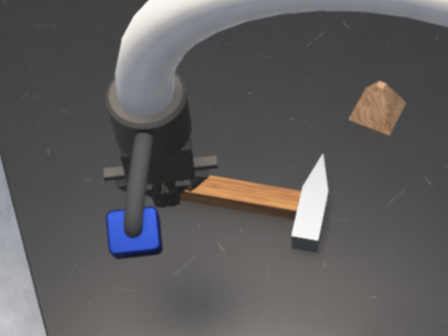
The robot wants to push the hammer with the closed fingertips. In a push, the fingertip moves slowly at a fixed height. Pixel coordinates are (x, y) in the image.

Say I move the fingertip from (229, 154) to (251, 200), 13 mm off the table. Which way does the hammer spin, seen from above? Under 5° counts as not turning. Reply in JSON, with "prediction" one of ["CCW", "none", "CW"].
{"prediction": "CCW"}
